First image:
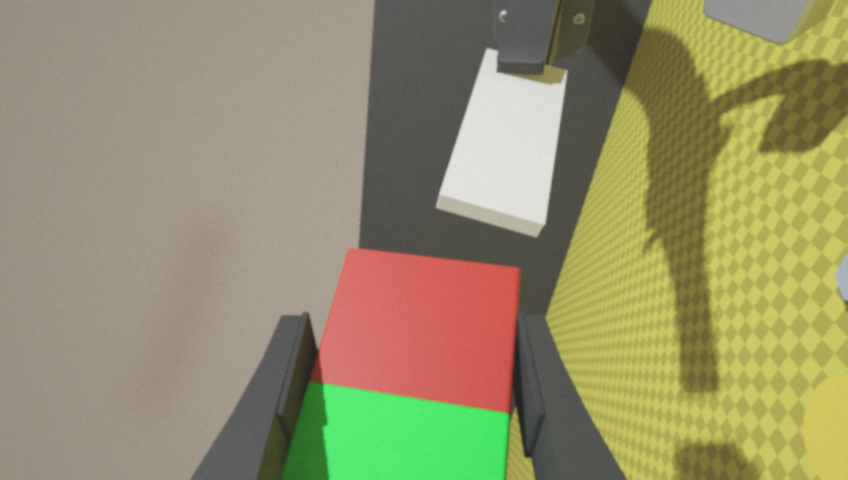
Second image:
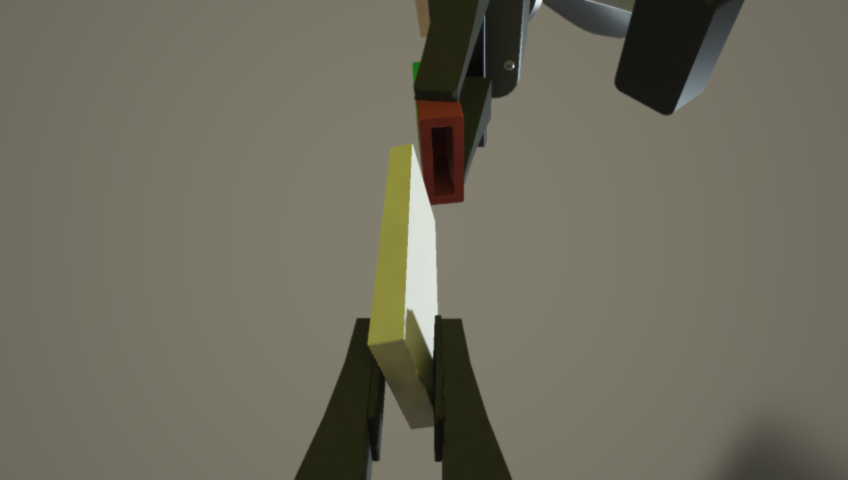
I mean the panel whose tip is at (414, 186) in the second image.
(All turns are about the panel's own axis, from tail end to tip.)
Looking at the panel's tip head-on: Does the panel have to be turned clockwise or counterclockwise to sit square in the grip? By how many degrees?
counterclockwise, 14°
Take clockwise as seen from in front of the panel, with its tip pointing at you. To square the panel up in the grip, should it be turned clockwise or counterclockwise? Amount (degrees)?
counterclockwise, 14°
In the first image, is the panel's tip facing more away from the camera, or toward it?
toward
